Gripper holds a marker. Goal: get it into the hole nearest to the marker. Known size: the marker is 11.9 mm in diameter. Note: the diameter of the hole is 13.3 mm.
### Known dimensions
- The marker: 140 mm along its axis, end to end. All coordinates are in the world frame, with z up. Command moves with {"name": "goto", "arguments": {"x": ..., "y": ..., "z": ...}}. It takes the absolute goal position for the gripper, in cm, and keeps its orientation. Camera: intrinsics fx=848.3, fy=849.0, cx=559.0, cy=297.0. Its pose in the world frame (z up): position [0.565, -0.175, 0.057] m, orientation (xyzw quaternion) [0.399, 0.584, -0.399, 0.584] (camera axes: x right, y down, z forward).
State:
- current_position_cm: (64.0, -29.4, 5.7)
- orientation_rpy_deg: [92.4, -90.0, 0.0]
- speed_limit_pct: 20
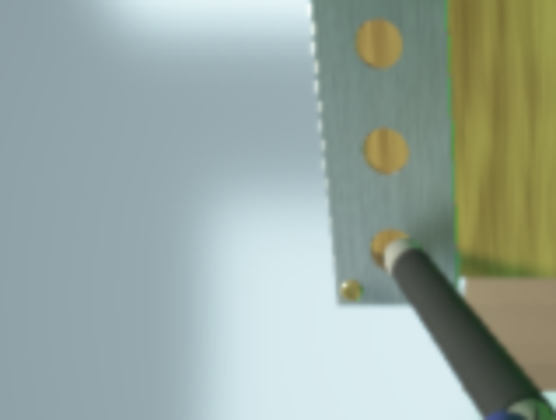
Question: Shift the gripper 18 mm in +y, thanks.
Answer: {"name": "goto", "arguments": {"x": 64.0, "y": -27.6, "z": 5.7}}
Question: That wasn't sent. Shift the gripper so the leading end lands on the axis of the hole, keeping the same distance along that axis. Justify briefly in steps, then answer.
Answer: Now at (64.0, -29.4, 5.7)
Move by (-0.1, 0.0, 0.4)
x: 64.0 - 0.1 = 63.9
y: -29.4 + 0.0 = -29.4
z: 5.7 + 0.4 = 6.1
Final answer: {"name": "goto", "arguments": {"x": 63.9, "y": -29.4, "z": 6.1}}
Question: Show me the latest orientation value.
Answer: [92.4, -90.0, 0.0]
